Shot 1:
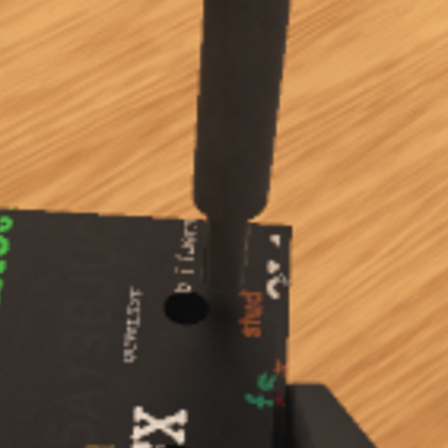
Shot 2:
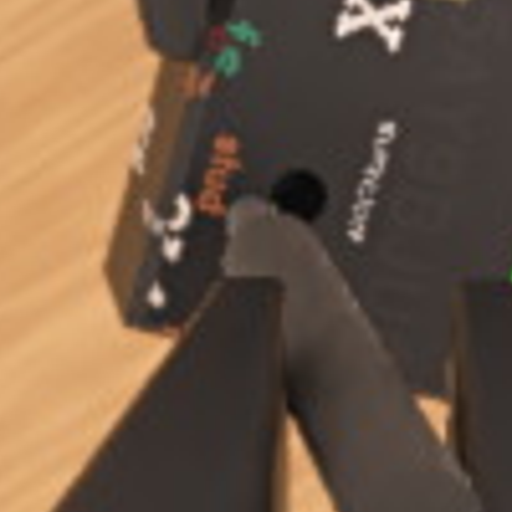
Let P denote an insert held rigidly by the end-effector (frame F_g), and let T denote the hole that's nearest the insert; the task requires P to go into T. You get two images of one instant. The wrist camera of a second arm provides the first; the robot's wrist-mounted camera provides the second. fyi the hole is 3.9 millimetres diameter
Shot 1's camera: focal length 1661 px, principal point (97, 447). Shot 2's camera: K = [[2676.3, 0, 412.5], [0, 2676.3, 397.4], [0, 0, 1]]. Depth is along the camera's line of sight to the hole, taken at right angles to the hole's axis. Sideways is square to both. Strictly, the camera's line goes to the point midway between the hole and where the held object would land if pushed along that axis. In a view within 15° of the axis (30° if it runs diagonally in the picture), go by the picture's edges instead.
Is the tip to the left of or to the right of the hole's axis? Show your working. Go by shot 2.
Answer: Tip at (251, 222), hole at (298, 197)
Gap along the axis ≈ 1.7 mm
Pushed straight in, it lands at (247, 216)
Its miss has a component of 53.0 px left
Scale that way ≈ 15.06 px/mm
Offset = 53.0 / 15.06 = 3.5 mm
Final answer: Left
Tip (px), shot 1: (222, 278)
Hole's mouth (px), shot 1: (186, 308)
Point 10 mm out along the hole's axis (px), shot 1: (190, 224)
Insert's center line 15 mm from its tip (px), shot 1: (234, 146)
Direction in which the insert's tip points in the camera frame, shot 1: [0.00, 0.61, 0.79]
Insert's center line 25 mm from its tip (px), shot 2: (310, 331)
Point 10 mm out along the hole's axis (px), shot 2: (324, 236)
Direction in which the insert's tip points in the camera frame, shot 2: [-0.19, -0.31, 0.93]
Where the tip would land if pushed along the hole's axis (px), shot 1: (221, 292)
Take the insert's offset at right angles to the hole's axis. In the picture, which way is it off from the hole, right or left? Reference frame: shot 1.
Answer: right
